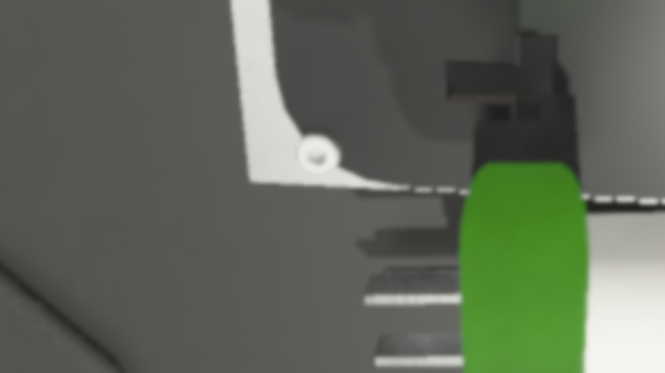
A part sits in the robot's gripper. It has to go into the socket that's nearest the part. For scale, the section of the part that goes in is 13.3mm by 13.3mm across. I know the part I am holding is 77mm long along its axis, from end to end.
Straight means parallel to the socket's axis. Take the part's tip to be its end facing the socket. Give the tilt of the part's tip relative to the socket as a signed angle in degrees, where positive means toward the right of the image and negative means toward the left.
-5.7°

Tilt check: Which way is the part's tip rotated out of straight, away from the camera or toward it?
The tip is rotated 6.1° toward the camera.

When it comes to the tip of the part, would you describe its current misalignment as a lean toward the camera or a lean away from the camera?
Toward

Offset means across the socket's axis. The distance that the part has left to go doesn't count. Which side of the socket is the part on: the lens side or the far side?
the far side

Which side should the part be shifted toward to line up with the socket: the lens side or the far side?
the lens side

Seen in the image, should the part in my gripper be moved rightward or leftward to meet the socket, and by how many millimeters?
Leftward, 4.3 mm
